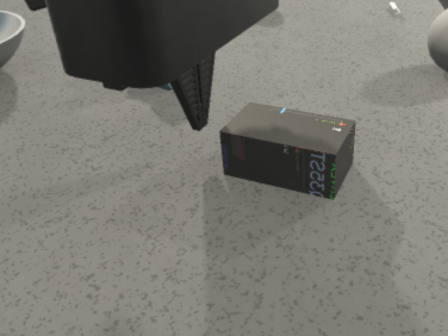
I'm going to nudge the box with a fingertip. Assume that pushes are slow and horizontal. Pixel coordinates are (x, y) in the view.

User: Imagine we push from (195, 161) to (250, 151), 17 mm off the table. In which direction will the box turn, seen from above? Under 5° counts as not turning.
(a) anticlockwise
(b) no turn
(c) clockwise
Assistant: c
